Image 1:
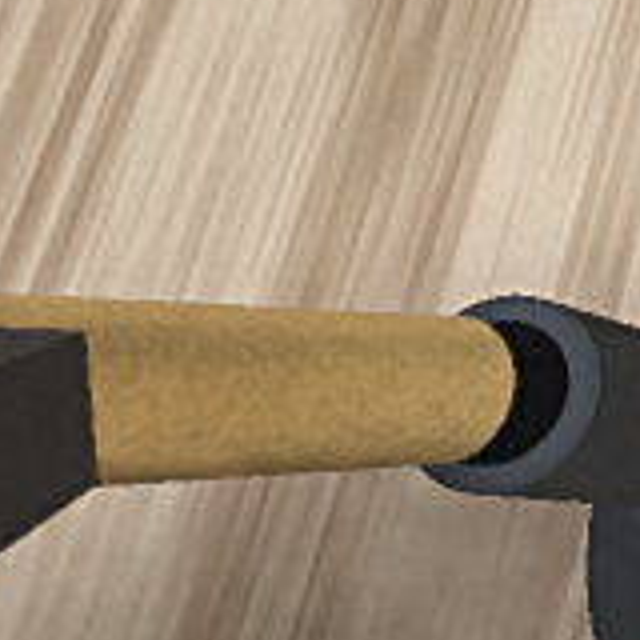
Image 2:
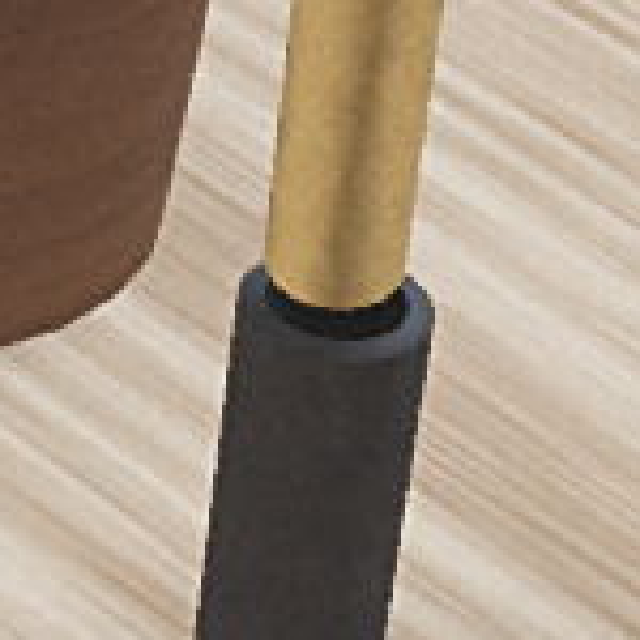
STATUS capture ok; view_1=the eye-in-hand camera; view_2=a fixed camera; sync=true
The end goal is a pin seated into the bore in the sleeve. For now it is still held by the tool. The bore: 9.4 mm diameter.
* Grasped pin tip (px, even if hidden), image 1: [462, 389]
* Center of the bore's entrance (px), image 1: [496, 392]
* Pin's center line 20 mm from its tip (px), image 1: [188, 391]
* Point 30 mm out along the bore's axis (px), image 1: [169, 331]
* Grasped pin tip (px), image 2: [332, 273]
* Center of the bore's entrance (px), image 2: [336, 299]
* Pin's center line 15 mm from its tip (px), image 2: [355, 95]
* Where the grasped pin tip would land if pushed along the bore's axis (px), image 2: [328, 304]
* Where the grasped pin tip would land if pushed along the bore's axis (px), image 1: [482, 392]
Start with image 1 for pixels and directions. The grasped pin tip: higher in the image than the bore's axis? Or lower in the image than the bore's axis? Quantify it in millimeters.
0 mm
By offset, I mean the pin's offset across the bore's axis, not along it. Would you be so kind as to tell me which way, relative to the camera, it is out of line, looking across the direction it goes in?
Away from the camera
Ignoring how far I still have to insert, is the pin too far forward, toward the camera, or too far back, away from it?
It's too far back.
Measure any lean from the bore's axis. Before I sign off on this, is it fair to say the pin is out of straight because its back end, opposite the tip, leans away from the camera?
Yes
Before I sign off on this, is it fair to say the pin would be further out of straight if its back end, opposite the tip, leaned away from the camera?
Yes
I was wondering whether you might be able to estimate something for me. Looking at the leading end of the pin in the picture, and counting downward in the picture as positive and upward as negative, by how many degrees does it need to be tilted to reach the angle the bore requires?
+7°
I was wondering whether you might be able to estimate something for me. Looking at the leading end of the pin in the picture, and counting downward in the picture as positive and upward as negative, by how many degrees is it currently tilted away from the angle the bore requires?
-7°
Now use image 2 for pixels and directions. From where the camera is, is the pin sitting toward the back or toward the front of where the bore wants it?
front
